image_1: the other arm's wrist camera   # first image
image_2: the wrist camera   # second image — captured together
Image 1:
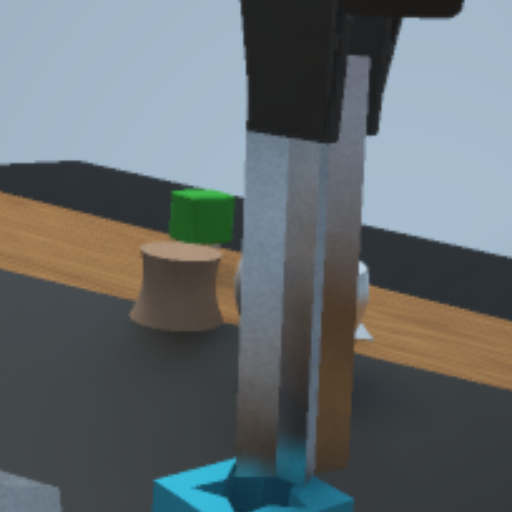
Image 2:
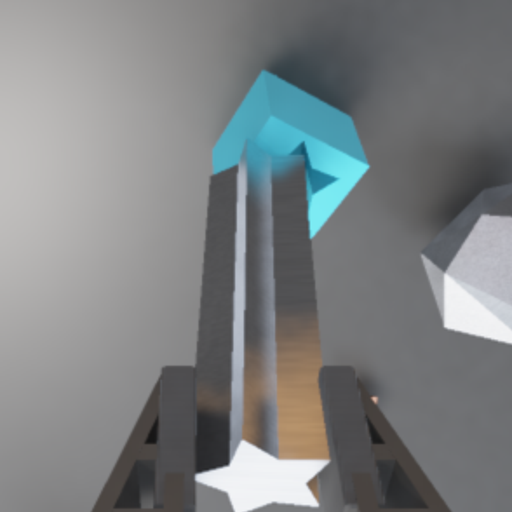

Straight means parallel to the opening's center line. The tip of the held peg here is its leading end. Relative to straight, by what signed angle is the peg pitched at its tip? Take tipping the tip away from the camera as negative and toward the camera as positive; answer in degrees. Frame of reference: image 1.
+4.7°

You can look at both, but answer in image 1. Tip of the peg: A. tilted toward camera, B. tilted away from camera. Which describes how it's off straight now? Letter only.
A

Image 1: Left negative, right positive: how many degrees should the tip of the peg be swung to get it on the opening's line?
-3.5°

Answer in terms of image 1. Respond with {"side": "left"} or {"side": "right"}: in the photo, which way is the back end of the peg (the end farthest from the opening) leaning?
{"side": "left"}

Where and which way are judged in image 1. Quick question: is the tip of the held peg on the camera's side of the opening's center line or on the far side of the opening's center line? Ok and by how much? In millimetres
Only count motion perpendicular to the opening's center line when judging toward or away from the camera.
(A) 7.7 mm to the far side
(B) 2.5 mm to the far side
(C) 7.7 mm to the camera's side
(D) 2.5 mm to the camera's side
A

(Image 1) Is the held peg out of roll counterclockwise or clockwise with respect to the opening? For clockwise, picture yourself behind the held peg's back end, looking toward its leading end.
Counterclockwise

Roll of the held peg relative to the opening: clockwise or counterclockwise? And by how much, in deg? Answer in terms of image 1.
28.5° counterclockwise
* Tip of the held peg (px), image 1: x=287, y=465
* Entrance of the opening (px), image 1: x=255, y=489
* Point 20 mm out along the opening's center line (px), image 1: x=262, y=412
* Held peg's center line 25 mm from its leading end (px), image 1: x=291, y=368
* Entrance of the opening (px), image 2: x=290, y=184
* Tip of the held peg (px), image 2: x=260, y=177
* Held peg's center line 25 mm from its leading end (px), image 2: x=260, y=232
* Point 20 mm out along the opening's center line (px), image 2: x=297, y=221
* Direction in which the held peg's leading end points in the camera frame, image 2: [0.06, -0.70, 0.72]
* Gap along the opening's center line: 3.4 mm
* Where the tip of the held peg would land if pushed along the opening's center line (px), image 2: x=259, y=171
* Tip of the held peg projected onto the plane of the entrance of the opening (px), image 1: x=286, y=478
